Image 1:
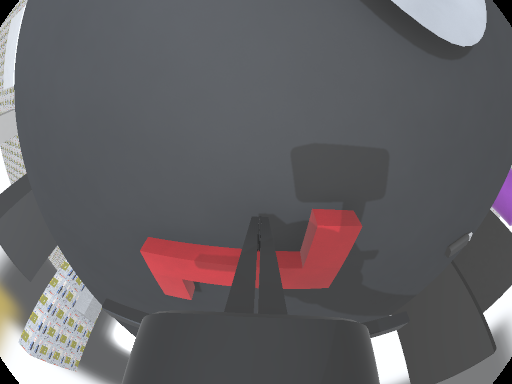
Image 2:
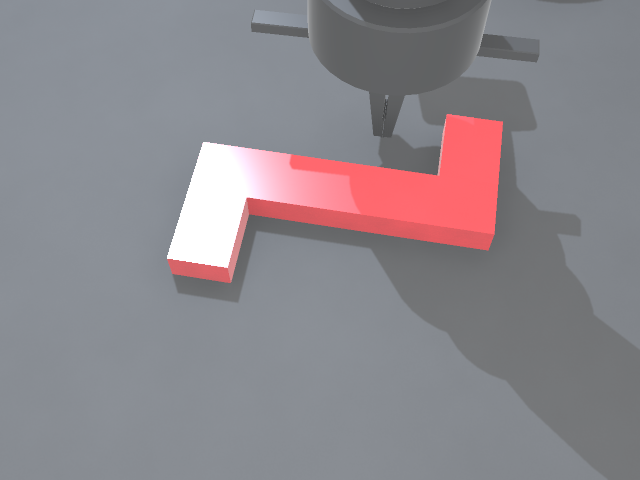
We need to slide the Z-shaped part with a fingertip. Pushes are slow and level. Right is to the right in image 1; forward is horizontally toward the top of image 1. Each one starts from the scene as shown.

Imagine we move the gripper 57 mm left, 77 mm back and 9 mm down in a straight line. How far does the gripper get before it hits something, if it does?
About 30 mm

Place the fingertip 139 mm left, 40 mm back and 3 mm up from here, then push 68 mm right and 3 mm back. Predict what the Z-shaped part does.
It slides along with almost no turn.

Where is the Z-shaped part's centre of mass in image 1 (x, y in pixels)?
[237, 268]

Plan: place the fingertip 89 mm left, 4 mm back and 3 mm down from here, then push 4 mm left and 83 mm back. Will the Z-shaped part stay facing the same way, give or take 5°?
No.

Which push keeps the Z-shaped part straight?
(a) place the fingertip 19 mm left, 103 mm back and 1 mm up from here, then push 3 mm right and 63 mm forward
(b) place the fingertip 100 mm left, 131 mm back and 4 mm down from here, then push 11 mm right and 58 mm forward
(a)

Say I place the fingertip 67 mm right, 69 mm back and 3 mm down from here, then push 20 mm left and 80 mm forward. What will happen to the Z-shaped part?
It slides, and turns counterclockwise by about 15° (seen from above).

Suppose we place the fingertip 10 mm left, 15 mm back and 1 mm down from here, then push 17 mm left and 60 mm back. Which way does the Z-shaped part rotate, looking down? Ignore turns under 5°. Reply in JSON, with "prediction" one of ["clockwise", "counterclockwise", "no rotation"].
{"prediction": "no rotation"}

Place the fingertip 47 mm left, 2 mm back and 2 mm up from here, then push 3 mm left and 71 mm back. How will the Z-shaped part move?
It slides, and turns counterclockwise by about 30° (seen from above).

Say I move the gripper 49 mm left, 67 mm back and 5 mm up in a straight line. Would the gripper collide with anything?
Yes.

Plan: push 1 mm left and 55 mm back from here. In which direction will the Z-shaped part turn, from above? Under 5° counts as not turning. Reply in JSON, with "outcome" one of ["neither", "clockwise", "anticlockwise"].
{"outcome": "clockwise"}

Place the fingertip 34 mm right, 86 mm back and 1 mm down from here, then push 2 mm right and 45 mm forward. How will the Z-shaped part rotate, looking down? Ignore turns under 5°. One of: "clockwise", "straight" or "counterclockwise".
counterclockwise

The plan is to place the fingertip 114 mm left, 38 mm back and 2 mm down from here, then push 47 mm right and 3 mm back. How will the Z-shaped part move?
It slides along with almost no turn.

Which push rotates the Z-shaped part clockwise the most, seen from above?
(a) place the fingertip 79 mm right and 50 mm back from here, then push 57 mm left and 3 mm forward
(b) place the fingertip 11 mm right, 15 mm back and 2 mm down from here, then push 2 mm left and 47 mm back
(b)

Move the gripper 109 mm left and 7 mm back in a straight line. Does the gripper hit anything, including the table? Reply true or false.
false
